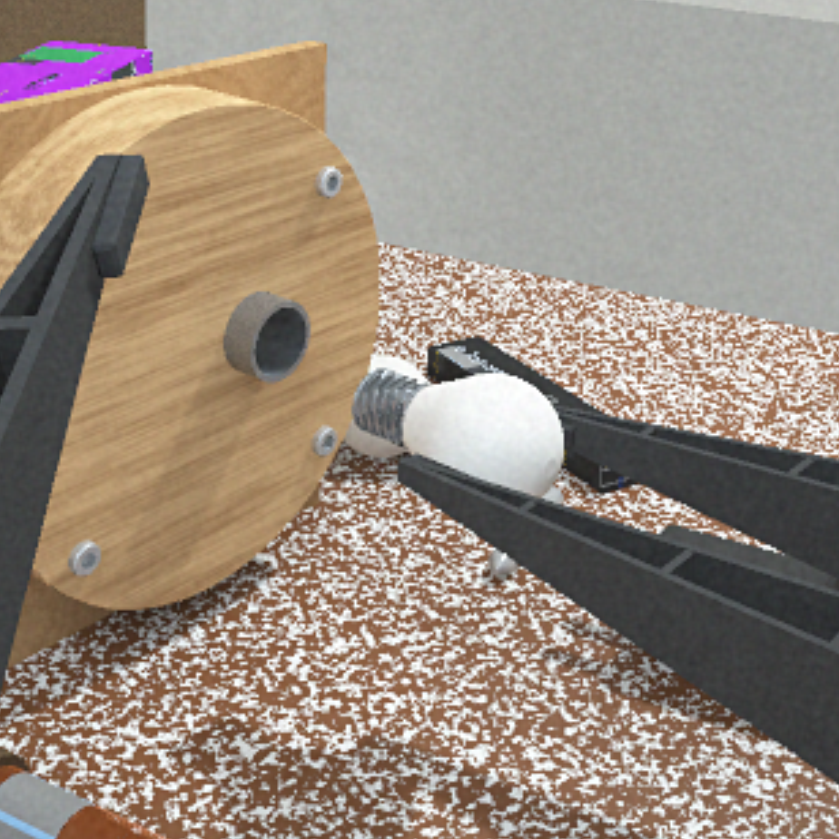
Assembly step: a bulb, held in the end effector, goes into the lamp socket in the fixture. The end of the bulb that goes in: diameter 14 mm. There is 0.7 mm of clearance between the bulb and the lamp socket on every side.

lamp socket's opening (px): [281, 342]
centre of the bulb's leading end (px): [372, 398]
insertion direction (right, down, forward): [-0.79, -0.23, 0.57]
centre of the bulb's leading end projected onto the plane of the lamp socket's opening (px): [280, 362]
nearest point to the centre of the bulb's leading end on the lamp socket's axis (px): [373, 377]

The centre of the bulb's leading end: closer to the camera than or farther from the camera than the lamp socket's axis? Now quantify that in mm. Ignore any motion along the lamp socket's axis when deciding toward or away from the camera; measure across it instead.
2.4 mm farther

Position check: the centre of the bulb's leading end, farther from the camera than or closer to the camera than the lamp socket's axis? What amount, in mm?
2.4 mm farther
